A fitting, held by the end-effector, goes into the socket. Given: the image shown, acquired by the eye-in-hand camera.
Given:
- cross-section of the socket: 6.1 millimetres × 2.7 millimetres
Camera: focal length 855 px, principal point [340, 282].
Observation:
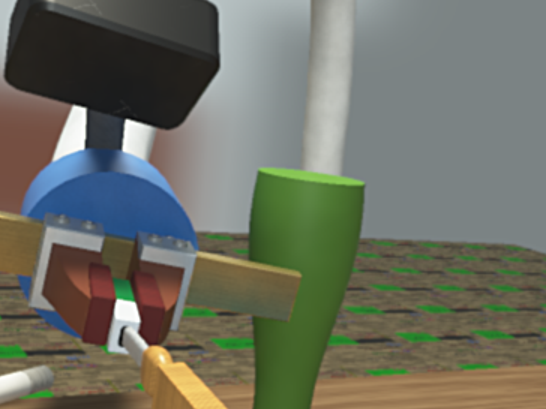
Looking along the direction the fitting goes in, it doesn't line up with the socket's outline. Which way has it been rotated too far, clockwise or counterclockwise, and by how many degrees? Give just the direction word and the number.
counterclockwise 7
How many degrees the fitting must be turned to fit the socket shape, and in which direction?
7° clockwise
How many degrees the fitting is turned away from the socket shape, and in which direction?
7° counterclockwise
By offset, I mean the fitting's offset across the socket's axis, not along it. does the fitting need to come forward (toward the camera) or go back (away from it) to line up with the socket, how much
back, 3 mm
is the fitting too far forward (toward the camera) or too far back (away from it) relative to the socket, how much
too far forward, 3 mm
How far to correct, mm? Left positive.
1 mm
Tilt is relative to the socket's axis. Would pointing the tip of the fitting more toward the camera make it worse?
Yes
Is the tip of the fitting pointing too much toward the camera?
Yes
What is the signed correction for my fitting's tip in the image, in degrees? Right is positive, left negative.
14°
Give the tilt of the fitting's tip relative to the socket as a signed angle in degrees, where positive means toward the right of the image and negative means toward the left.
-14°
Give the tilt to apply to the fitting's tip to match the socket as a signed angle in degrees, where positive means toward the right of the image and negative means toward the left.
+14°
